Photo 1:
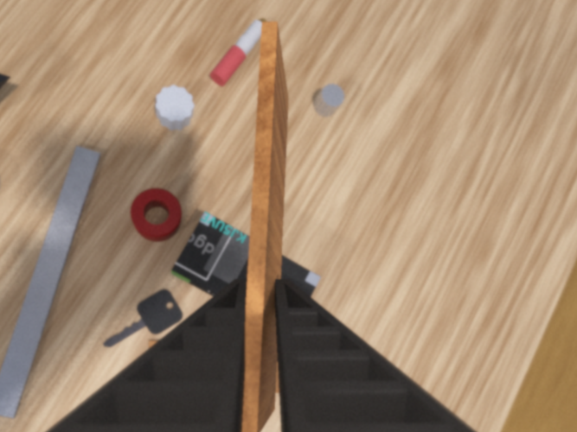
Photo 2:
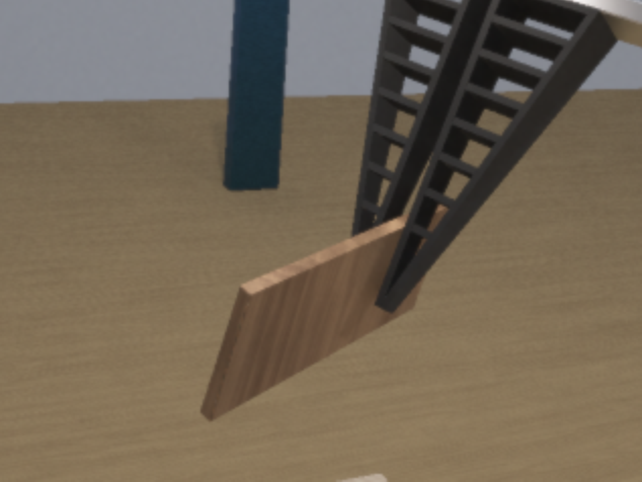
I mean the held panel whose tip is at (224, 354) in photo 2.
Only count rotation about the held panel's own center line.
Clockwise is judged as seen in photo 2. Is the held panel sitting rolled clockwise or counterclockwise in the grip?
clockwise
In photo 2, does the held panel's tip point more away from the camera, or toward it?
toward
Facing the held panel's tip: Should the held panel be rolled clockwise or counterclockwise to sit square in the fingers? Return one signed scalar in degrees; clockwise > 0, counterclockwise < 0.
-7.4
